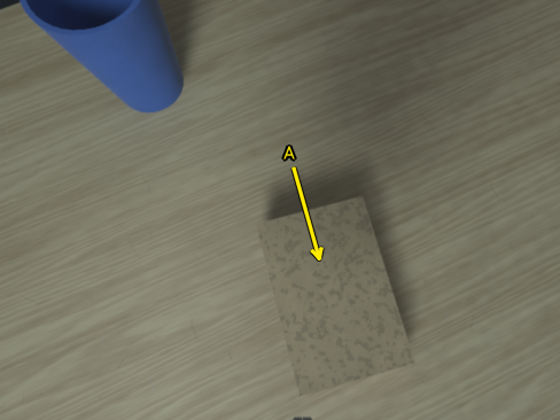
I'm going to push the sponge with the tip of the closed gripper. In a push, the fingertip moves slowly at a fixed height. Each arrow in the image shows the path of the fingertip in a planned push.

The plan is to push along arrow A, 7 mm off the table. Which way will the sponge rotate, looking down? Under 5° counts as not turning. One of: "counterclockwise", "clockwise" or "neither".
neither
